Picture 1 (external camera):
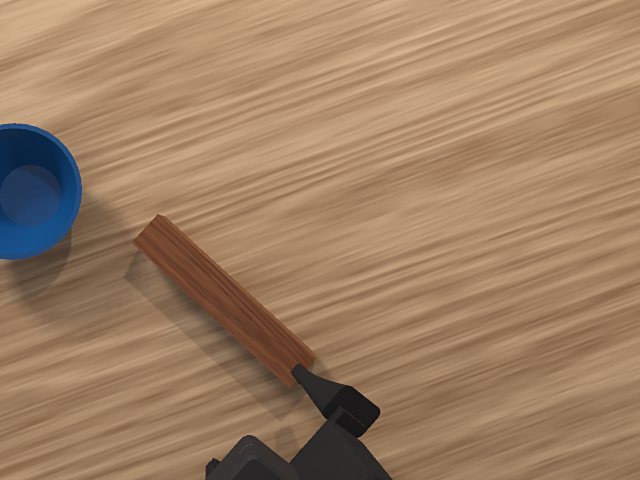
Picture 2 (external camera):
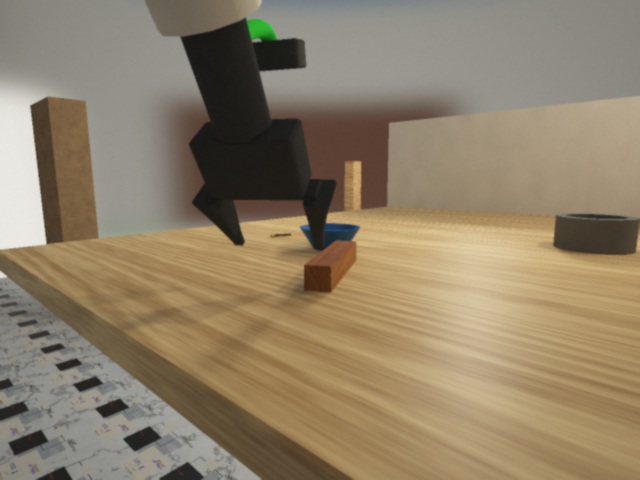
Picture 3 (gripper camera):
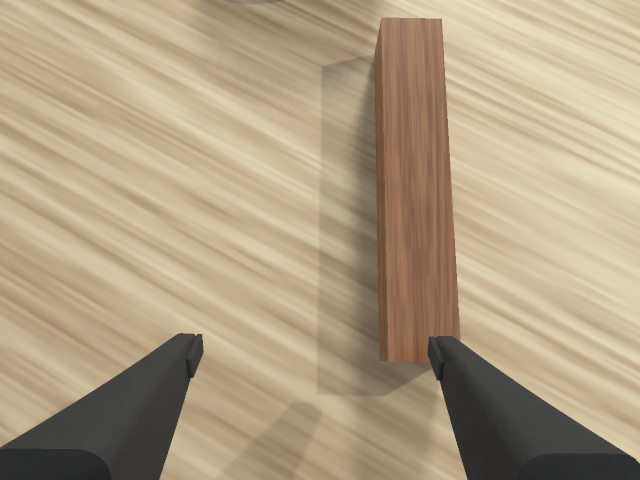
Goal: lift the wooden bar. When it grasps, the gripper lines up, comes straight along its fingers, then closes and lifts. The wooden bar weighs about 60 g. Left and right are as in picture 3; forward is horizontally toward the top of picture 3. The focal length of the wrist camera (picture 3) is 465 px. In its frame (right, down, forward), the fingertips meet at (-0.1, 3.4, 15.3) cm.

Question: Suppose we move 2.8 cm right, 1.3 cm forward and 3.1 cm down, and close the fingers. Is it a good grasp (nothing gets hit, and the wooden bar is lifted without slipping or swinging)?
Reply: Yes

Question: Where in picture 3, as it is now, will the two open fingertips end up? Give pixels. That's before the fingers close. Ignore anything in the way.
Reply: (294, 313) and (478, 315)

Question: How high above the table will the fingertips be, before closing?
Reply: 1.1 cm

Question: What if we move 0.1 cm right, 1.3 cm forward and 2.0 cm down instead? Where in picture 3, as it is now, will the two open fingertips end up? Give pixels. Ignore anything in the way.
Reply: (220, 310) and (415, 312)

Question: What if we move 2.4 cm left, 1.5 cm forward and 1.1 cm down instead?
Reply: (146, 299) and (351, 302)

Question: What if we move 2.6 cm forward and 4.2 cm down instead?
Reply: (229, 285) and (401, 286)
